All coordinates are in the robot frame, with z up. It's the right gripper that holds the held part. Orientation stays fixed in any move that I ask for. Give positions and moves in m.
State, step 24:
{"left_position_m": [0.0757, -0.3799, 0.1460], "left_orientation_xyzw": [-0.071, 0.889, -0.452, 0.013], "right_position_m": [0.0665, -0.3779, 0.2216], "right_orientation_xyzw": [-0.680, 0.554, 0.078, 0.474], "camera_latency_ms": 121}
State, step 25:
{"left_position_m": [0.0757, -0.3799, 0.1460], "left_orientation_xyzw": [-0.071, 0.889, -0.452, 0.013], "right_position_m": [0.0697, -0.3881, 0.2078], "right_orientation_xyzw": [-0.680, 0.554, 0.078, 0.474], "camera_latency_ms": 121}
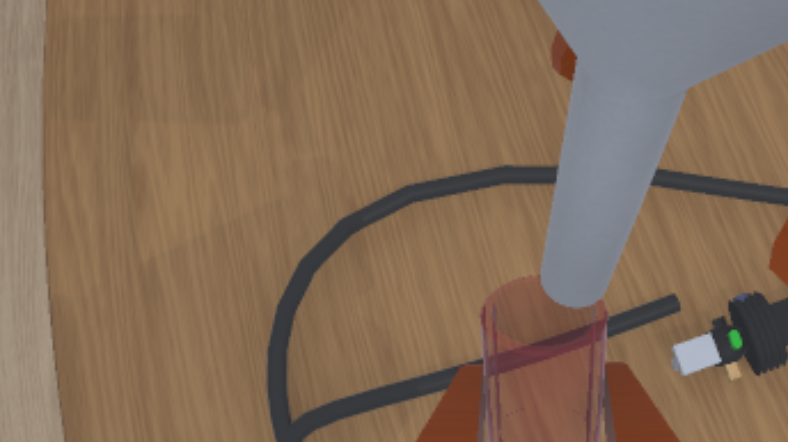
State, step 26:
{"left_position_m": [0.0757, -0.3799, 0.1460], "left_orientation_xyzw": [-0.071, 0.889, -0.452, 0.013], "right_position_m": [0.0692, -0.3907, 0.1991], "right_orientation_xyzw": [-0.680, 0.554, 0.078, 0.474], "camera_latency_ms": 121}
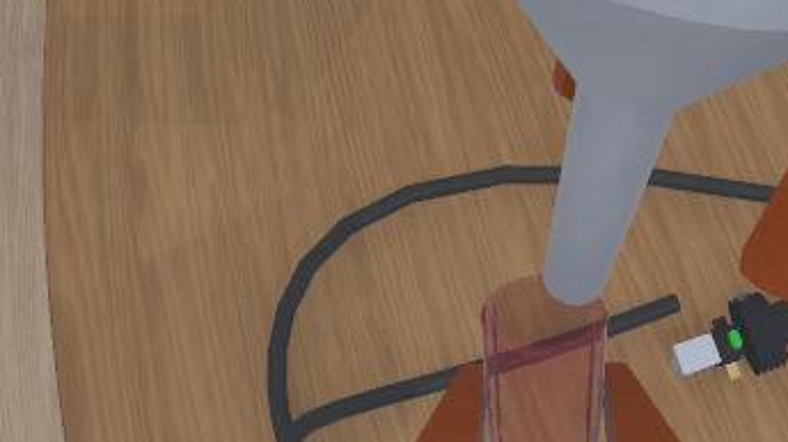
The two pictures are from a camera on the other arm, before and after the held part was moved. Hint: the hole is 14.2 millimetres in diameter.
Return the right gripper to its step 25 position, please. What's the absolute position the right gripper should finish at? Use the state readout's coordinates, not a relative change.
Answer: [0.0697, -0.3881, 0.2078]
